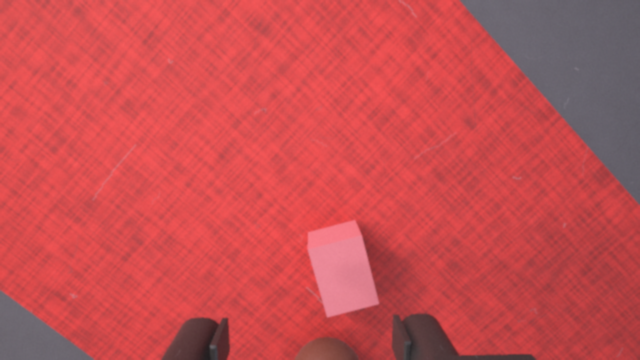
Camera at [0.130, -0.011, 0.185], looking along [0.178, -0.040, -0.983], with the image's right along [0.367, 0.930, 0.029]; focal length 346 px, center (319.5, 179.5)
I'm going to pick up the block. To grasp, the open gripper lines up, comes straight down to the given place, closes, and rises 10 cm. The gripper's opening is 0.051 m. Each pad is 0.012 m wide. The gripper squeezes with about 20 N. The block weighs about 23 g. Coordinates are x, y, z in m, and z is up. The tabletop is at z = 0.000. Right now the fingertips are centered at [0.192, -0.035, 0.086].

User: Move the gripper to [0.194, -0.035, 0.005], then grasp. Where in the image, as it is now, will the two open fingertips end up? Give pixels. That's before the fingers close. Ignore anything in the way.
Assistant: [265, 244] and [358, 243]

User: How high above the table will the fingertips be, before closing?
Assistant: 0.005 m

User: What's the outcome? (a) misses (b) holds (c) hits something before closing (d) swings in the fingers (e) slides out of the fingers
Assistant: c

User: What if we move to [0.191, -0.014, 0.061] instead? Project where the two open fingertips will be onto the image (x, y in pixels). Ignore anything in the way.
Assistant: [295, 273] and [428, 271]

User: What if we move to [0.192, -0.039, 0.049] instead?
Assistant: [242, 281] and [363, 279]
